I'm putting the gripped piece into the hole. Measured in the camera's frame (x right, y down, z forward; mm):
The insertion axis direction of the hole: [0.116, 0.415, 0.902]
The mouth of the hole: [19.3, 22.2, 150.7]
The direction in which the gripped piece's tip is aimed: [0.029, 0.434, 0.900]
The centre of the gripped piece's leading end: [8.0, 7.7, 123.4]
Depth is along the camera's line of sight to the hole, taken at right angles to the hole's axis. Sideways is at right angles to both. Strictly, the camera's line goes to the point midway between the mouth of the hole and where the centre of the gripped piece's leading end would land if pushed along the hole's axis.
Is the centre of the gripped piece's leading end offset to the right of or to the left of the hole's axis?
Left
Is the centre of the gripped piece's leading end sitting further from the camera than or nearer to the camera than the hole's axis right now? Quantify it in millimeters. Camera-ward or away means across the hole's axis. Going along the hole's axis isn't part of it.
Further, 2.1 mm
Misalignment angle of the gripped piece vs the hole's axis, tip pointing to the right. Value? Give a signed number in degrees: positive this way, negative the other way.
-5
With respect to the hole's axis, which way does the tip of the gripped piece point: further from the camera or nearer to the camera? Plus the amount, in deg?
Nearer, 1°
